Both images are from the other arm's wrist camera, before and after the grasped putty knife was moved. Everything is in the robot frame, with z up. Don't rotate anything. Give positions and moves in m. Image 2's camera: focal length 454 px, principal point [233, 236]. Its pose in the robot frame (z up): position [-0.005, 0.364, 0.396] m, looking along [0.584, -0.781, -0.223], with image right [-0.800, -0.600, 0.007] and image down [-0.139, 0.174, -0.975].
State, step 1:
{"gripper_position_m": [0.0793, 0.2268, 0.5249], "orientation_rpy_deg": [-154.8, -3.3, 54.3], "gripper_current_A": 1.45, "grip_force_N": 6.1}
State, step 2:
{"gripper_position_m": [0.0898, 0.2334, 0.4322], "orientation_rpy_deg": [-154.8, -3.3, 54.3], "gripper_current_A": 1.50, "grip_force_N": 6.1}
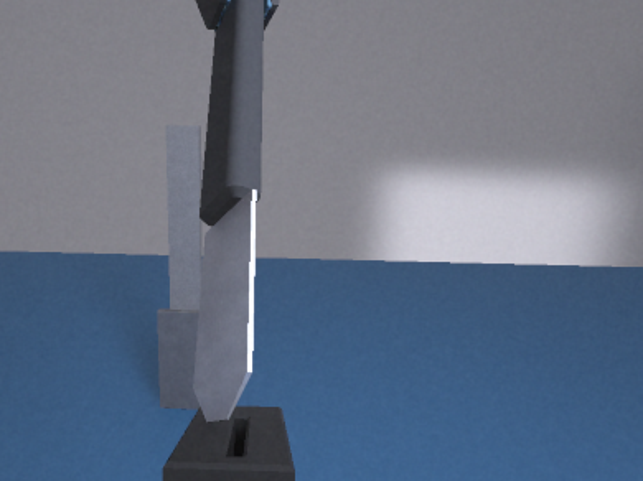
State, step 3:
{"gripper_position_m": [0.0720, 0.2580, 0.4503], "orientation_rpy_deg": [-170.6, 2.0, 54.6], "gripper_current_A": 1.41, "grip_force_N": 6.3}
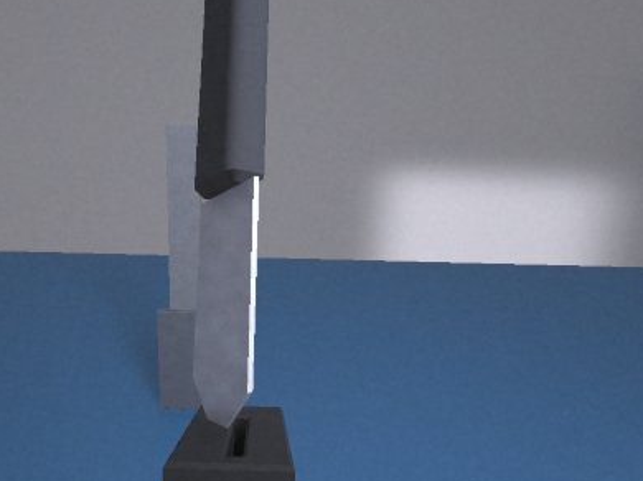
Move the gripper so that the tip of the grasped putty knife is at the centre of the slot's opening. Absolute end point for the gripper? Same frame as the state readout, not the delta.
[0.0665, 0.2582, 0.4506]

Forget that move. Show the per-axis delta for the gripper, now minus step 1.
[-0.0073, 0.0312, -0.0746]

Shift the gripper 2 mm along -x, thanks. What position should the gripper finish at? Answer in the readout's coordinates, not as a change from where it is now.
[0.0700, 0.2580, 0.4503]
